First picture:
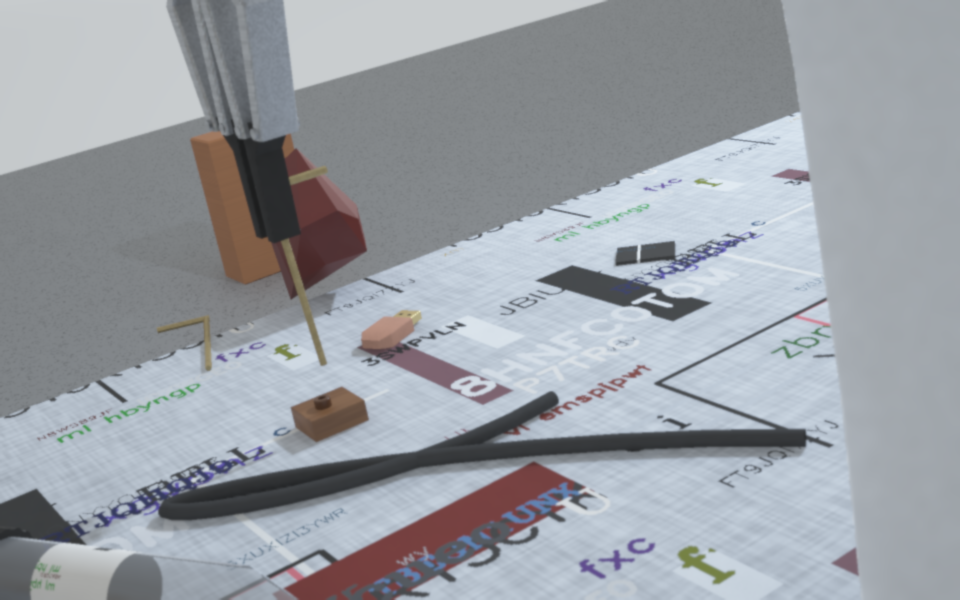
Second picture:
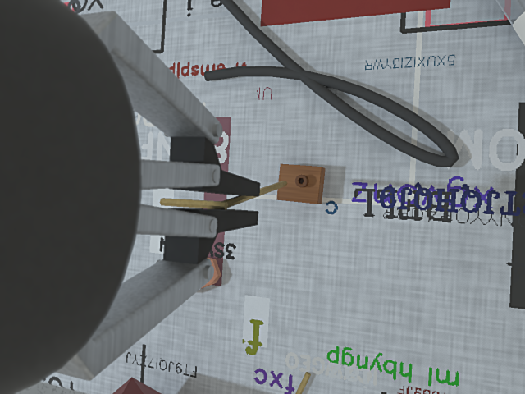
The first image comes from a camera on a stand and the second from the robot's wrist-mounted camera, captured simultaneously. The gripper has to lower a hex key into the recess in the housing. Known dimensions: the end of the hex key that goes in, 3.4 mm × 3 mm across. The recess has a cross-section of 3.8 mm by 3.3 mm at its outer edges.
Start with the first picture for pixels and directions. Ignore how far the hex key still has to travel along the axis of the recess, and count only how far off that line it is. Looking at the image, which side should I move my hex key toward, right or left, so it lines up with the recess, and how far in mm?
Left, 4 mm

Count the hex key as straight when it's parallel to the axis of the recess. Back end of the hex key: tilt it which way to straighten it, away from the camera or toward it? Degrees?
Toward the camera, 9°

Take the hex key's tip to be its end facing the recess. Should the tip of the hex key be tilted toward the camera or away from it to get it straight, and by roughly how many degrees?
Away from the camera, 9°

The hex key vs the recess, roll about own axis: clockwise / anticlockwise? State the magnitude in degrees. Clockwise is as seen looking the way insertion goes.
Hard to tell from this view: somewhere between 31° clockwise and 9° anticlockwise. A closer look or another angle would help.

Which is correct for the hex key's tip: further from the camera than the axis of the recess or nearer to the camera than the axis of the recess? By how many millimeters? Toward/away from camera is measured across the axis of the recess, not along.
Further, 4 mm

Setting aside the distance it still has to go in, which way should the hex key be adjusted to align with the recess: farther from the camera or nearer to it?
Nearer

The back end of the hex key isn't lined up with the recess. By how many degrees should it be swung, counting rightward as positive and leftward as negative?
+4°

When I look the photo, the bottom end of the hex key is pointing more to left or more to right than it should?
right
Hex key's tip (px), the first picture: (324, 364)
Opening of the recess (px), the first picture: (321, 397)
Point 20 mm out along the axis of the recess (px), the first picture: (311, 355)
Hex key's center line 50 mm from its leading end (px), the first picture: (289, 255)
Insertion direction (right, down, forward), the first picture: [0.18, 0.92, 0.34]
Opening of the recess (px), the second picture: (300, 180)
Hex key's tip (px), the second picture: (284, 183)
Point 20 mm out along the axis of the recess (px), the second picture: (291, 178)
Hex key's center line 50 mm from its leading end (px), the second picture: (250, 195)
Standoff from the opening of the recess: 13 mm
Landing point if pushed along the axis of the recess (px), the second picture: (291, 184)
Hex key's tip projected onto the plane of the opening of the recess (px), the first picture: (330, 391)
